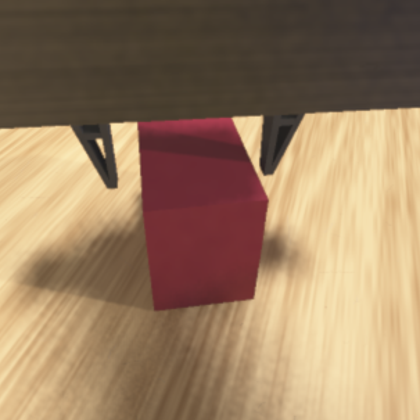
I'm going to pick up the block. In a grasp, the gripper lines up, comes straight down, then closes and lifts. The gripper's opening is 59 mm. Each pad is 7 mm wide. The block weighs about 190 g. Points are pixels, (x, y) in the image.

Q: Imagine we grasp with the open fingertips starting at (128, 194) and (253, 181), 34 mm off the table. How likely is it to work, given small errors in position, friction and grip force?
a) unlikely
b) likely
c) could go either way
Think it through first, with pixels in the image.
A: Way in: clear.
The fingers overlap it by 24 mm from their tips.
Width at the pads: 44 mm
Once gripped, the pads press on it head-on.
Weight: about 190 g
Center of mass: (191, 196), 2 mm horizontally from the middle of where it's gripped
The pads can hold that.
Answer: b
